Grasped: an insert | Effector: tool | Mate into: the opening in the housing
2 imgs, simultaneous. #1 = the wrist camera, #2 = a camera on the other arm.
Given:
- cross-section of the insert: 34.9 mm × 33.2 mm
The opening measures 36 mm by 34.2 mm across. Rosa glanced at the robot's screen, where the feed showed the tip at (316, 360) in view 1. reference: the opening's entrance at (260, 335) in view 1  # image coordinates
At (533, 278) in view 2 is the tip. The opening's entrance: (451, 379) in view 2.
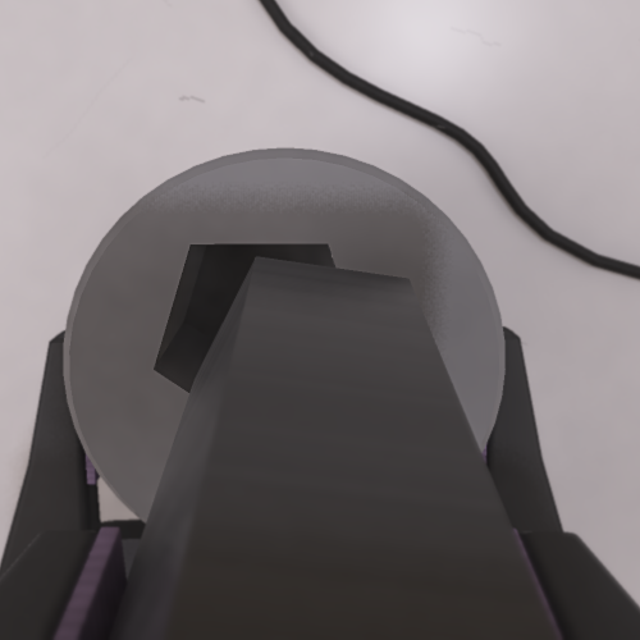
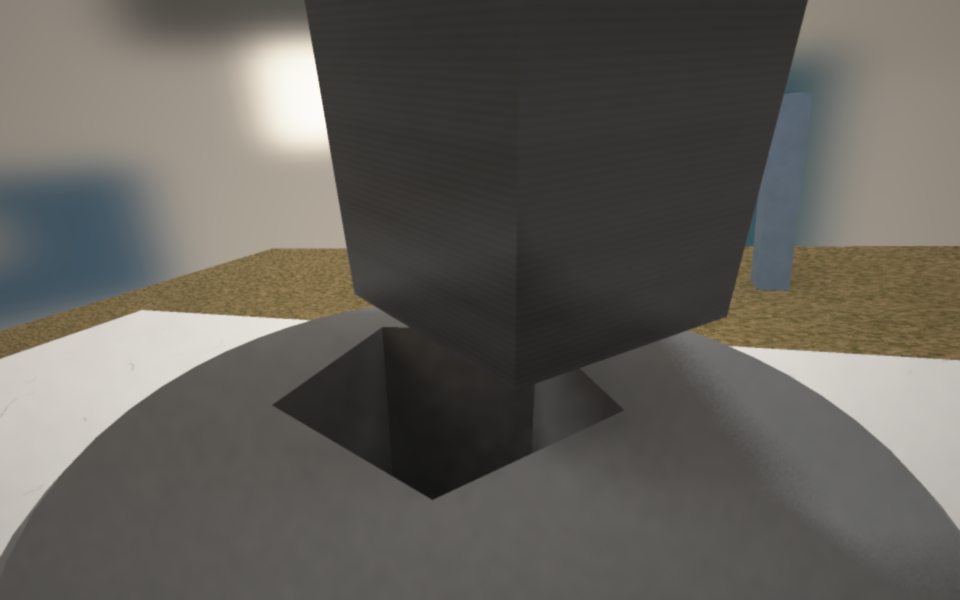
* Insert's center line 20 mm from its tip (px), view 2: (540, 65)
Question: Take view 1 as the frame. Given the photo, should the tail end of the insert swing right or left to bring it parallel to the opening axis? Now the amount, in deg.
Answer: Right, 1°
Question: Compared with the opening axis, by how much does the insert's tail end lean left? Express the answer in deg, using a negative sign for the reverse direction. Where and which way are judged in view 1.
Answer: 1
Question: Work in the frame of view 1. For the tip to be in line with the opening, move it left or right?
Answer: Left
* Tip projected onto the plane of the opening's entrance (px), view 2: (529, 381)
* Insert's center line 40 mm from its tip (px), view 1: (321, 589)
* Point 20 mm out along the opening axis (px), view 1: (253, 379)
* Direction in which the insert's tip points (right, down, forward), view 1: [0.00, -0.33, 0.94]
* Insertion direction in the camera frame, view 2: [0.00, 0.94, 0.33]
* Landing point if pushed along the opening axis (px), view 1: (313, 336)
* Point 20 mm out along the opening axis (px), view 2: (448, 201)
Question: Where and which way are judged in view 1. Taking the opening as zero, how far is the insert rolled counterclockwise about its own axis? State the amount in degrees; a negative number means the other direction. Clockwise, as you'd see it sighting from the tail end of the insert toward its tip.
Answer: -9
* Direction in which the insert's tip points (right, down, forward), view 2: [0.03, 0.88, 0.48]
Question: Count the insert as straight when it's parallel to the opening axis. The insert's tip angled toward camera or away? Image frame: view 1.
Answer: toward
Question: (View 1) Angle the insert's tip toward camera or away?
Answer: away
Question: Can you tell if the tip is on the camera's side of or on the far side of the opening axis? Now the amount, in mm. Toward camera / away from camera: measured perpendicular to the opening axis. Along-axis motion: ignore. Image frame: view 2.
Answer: Camera's side, 0.2 mm
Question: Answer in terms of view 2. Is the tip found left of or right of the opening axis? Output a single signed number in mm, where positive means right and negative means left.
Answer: 8.8
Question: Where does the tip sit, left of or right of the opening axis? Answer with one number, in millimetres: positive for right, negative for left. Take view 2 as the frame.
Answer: 8.8
